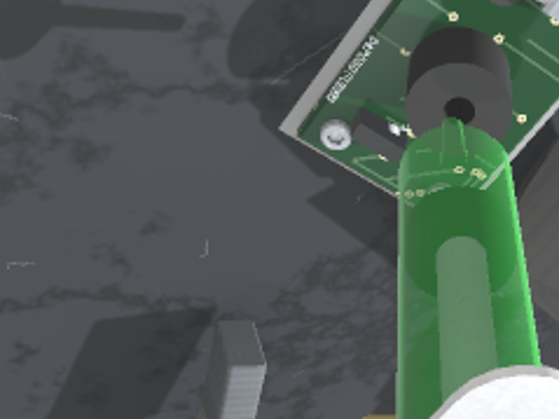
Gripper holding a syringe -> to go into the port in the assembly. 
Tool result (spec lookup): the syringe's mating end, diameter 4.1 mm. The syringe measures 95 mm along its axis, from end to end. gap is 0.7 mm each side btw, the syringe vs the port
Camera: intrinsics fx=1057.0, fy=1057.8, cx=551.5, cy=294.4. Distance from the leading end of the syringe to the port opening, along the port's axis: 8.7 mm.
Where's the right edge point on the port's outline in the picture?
[475, 111]
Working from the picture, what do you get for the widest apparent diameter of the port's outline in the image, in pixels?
32
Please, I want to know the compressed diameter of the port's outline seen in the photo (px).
28
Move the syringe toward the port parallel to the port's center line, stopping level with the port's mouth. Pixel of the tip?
[452, 99]
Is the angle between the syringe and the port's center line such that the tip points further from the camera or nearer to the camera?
further
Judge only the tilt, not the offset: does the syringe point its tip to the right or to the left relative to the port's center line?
left
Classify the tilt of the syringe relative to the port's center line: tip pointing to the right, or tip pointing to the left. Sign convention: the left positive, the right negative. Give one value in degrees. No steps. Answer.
2.1
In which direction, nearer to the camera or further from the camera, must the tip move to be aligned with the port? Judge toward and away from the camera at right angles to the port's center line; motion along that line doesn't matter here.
further
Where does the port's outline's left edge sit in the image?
[443, 111]
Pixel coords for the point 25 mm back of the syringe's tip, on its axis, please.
[457, 208]
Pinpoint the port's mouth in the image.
[459, 111]
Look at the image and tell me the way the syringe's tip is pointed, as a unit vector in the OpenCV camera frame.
[-0.11, -0.60, 0.79]
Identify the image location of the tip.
[451, 126]
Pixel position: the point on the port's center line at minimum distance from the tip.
[459, 138]
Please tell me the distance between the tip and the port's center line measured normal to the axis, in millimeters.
2.6
